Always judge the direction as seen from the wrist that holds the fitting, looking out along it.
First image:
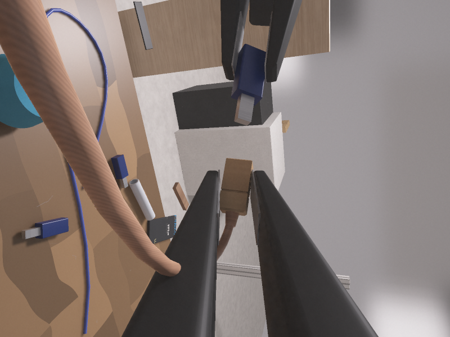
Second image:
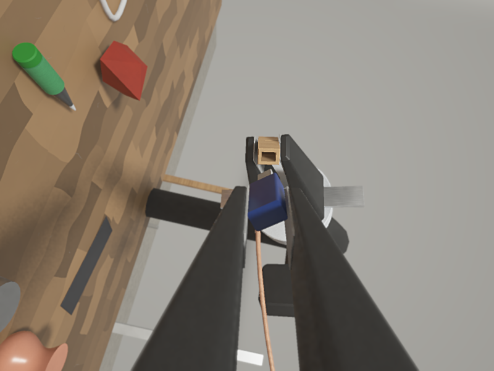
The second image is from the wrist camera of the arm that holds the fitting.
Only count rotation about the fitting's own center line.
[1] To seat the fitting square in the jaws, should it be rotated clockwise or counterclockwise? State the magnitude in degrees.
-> clockwise, 28.8°
